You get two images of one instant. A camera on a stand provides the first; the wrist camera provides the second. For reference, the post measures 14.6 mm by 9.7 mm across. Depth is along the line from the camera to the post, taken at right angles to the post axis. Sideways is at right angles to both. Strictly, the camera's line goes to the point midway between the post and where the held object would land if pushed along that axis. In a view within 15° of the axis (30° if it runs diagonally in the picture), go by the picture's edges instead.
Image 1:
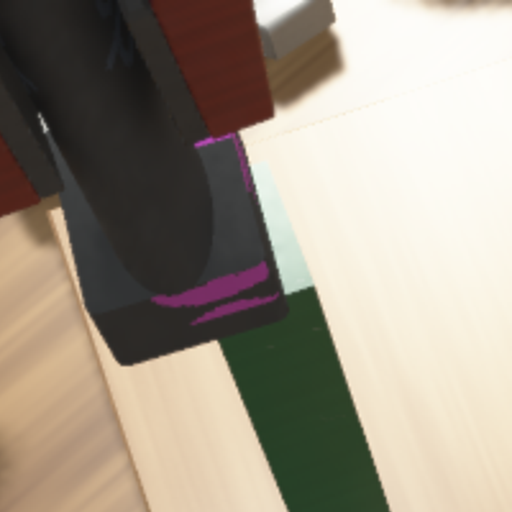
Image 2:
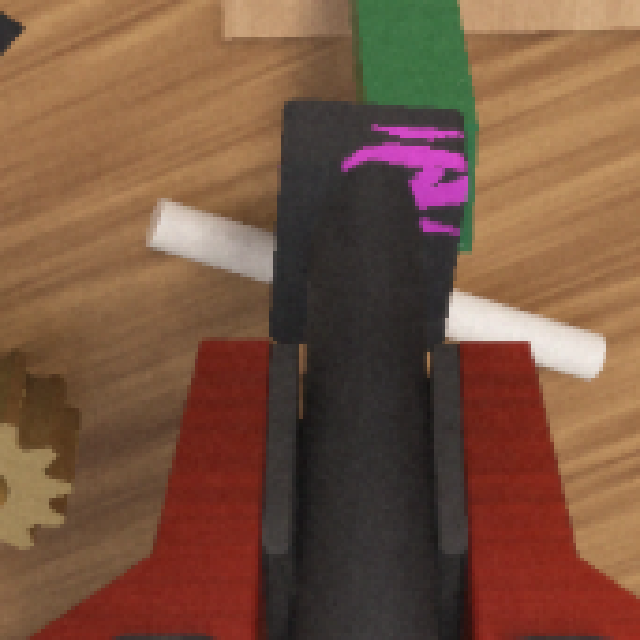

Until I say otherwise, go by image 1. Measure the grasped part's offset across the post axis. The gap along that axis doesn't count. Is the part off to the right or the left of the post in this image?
The left

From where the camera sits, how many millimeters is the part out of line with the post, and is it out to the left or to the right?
5.0 mm, to the left

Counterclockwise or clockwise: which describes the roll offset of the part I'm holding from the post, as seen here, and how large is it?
Clockwise, 5°.

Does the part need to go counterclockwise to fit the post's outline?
Yes

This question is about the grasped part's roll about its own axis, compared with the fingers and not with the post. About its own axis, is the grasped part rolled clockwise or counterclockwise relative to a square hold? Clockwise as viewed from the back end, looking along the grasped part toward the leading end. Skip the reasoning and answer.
Clockwise

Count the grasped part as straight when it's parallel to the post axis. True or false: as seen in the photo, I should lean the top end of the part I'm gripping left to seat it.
False

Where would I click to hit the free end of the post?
(238, 238)

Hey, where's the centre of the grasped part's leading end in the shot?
(182, 251)

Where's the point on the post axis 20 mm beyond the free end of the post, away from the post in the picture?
(185, 95)

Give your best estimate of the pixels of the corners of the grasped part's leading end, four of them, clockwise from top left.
(75, 186), (242, 137), (292, 319), (118, 371)

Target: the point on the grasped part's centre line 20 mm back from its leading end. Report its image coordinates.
(113, 114)

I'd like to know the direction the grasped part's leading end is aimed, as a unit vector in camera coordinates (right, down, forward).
[0.06, 0.43, 0.90]

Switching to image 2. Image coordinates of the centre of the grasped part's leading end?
(365, 195)

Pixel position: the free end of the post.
(420, 191)

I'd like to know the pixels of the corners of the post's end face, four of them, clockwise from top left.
(367, 126), (478, 123), (471, 253), (366, 255)

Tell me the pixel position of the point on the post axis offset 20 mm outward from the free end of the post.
(438, 344)

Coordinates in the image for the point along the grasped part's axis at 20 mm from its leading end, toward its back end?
(364, 350)

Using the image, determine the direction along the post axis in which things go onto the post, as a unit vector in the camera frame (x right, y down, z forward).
[-0.03, -0.62, 0.78]

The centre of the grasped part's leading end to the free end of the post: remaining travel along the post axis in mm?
0.6 mm

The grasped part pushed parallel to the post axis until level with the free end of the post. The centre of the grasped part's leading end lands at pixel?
(364, 191)

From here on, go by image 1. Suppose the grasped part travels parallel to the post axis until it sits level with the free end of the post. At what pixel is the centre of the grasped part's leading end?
(183, 255)

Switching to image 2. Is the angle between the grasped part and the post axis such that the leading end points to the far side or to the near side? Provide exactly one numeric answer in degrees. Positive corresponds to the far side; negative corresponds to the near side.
0
